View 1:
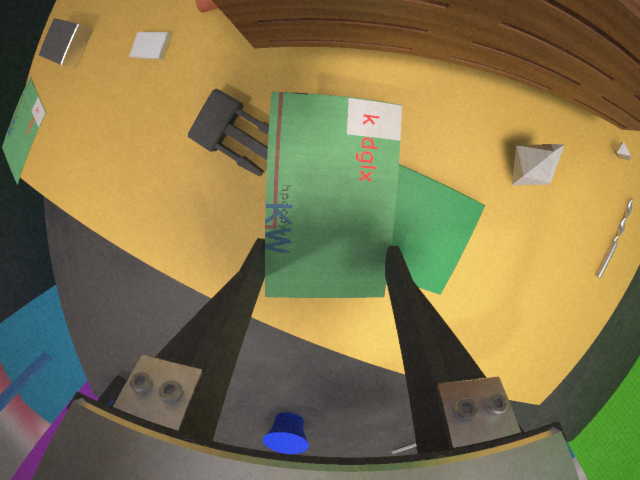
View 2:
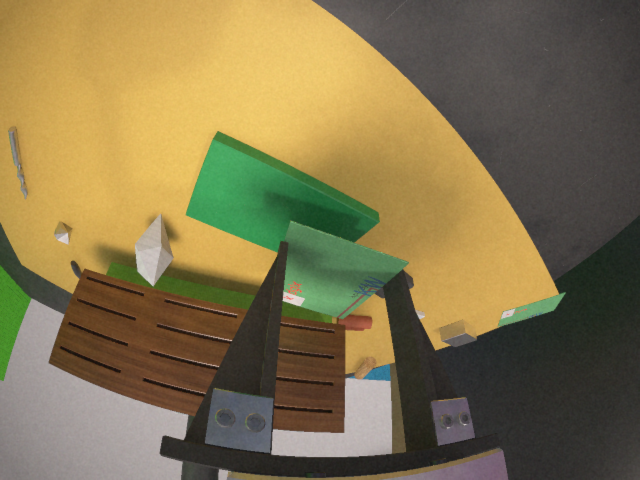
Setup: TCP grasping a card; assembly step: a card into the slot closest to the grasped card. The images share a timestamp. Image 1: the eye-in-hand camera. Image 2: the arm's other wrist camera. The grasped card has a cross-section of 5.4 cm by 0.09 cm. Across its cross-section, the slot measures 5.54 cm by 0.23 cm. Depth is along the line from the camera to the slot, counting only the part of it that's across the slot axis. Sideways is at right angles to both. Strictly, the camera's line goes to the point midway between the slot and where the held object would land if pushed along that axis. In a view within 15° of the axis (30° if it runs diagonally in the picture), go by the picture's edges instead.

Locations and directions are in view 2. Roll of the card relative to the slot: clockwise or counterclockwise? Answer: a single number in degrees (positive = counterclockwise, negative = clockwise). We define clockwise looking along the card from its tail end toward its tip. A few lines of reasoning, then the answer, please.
Across its tip, its midline runs from (269, 295) to (340, 318)
Matched to the slot, that would run from (268, 301) to (341, 313)
So it's rolled about 9° clockwise
Answer: -9
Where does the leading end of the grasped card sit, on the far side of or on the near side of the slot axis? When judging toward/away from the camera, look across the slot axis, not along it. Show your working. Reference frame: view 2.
View 2: tip at (305, 307), slot at (298, 326)
View 1: tip at (339, 96), slot at (340, 42)
Let g be the gap along the axis, d the offset away from view 2's camera, and s the offset to the right in view 2
s ≈ -2.7 mm
In view 2 it looks 13.7 mm out along the axis: 0.39 g + 0.92 d + 0.02 s = 13.7
In view 1 it looks 22.6 mm out along the axis: 0.93 g + 0.34 d - 0.15 s = 22.6
Solving: g = 21.8 mm, d = 5.7 mm
Answer: Far side
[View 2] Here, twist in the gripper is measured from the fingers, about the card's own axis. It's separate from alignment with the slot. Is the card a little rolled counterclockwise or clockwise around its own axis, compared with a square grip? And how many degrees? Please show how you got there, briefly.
Across its tip, its midline runs from (269, 295) to (340, 318)
Square in the fingers, that would run from (268, 301) to (341, 313)
So it's rolled about 9° clockwise
Answer: Clockwise, 9°
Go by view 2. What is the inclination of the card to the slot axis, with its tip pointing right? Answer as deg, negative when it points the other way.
-3
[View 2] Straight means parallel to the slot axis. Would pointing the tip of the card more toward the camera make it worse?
No
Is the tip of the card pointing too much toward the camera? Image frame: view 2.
No
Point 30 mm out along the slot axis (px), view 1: (337, 113)
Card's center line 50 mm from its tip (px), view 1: (331, 217)
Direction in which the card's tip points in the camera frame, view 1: [0.06, -0.97, -0.23]
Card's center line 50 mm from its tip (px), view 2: (327, 278)
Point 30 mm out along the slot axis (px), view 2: (308, 311)
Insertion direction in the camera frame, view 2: [-0.27, 0.59, 0.76]
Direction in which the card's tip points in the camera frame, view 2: [-0.27, 0.52, 0.81]
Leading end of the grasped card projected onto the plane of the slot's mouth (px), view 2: (299, 319)
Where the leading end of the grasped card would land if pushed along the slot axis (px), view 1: (341, 47)
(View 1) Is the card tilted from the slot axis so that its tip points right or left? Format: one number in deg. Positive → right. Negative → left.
0
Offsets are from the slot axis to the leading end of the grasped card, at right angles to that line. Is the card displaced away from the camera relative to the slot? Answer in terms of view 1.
Yes
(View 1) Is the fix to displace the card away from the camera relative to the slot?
No
